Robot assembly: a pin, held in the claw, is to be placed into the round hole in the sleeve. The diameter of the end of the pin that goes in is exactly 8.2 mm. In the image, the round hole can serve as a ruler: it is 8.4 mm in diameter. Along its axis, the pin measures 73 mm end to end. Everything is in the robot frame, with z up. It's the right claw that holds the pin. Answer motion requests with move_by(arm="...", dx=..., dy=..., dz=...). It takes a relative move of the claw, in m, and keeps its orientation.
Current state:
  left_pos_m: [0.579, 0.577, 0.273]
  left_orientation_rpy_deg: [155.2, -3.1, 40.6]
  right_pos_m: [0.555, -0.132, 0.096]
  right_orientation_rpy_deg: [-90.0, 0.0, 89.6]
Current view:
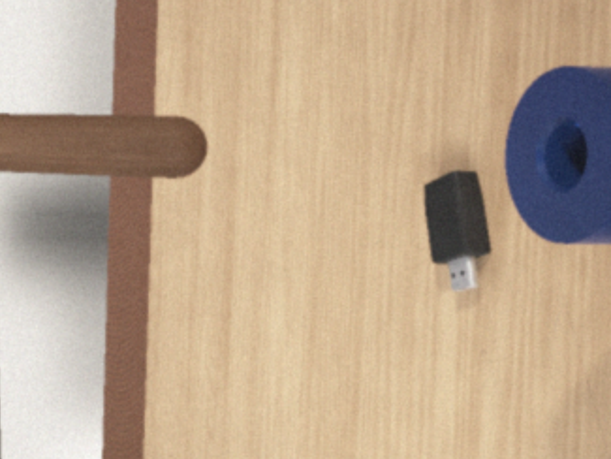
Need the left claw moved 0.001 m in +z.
move_by(arm="left", dx=0.000, dy=0.000, dz=0.001)
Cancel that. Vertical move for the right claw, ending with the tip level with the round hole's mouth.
move_by(arm="right", dx=0.000, dy=0.000, dz=-0.046)
